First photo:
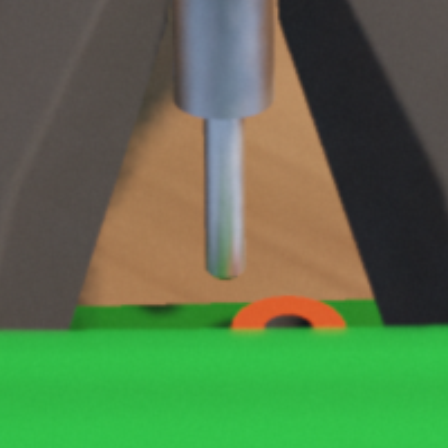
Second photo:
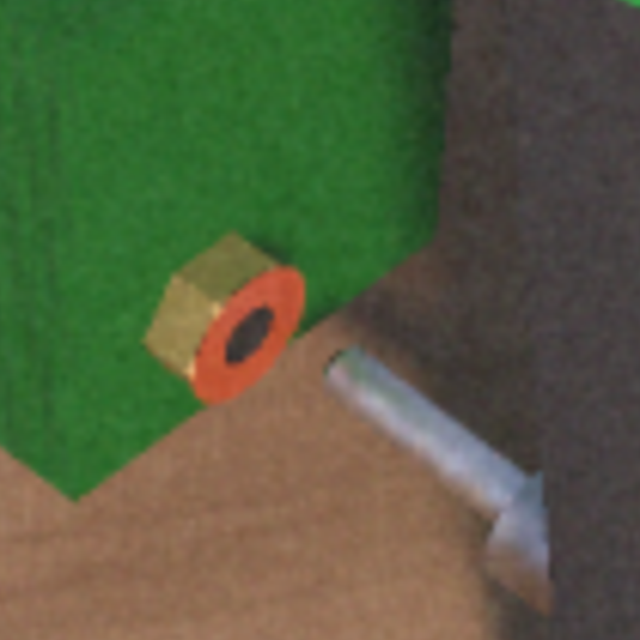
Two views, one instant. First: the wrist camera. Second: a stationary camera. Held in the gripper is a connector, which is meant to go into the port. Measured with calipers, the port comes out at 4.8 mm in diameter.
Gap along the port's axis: 0.0029 m
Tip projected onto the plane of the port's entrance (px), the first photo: (225, 298)
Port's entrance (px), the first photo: (288, 328)
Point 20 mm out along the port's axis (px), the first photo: (290, 136)
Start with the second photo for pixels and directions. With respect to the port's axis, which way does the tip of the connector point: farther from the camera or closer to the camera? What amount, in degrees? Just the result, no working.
Closer, 3°
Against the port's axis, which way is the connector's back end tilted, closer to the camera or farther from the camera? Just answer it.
Farther
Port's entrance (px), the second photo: (248, 335)
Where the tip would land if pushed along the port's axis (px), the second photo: (305, 343)
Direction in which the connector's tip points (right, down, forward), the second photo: [-0.70, -0.56, 0.44]
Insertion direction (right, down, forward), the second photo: [-0.70, -0.52, 0.48]
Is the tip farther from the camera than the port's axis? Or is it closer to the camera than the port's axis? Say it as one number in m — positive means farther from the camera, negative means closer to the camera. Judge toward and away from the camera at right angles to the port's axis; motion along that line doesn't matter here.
+0.0076
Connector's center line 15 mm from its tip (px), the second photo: (499, 490)
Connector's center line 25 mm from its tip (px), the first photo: (223, 28)
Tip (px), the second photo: (335, 365)
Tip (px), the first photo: (225, 272)
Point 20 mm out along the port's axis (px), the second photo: (468, 494)
